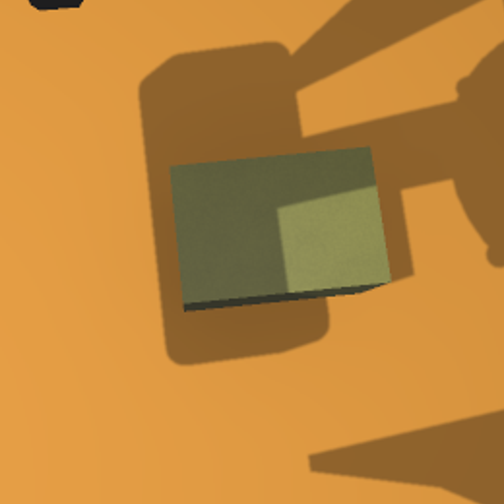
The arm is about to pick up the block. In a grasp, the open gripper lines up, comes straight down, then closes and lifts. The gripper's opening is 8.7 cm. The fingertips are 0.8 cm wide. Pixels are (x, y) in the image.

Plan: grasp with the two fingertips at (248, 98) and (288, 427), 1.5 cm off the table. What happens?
It's held firmly, and lifts cleanly.
